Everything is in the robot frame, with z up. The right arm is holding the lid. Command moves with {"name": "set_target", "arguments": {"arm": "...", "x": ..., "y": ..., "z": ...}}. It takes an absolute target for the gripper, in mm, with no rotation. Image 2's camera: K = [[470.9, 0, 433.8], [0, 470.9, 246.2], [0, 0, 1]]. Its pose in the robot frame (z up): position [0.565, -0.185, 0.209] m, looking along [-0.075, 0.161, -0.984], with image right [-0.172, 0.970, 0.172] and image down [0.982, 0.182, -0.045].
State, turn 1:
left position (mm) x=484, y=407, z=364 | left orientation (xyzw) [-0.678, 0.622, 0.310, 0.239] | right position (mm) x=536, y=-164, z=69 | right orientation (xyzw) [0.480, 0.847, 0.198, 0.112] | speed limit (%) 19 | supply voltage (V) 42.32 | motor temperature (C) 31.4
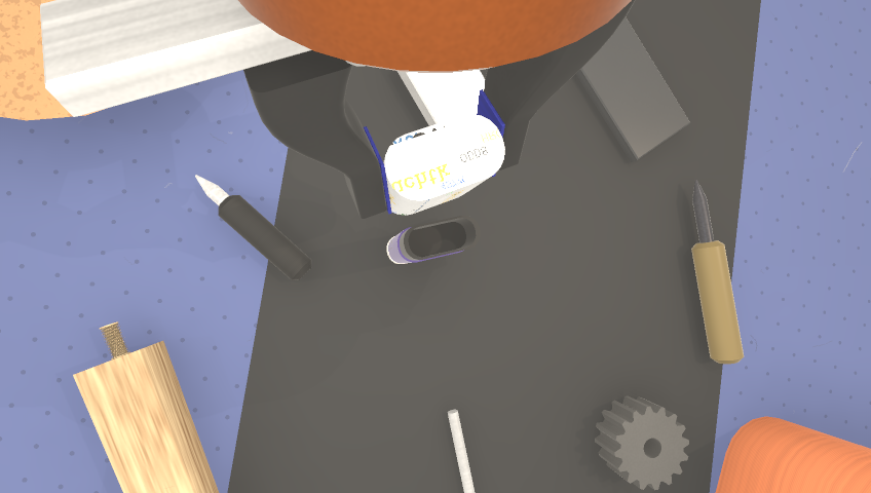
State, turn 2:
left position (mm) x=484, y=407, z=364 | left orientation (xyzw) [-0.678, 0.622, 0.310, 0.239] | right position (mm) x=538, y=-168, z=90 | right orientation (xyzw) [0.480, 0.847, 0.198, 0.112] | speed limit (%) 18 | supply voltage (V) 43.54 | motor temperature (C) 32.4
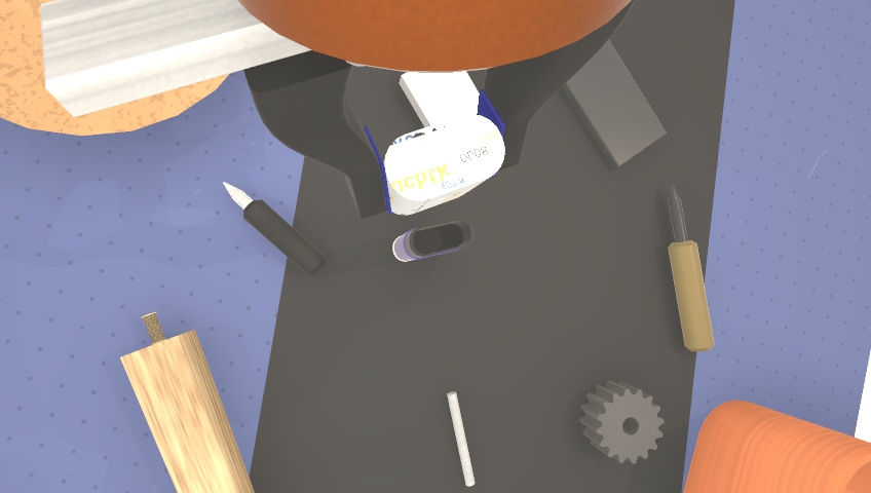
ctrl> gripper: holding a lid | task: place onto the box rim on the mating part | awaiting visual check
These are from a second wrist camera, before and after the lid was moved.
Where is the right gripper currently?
x=538, y=-168, z=90

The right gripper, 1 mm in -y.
{"name": "set_target", "arguments": {"arm": "right", "x": 538, "y": -169, "z": 90}}
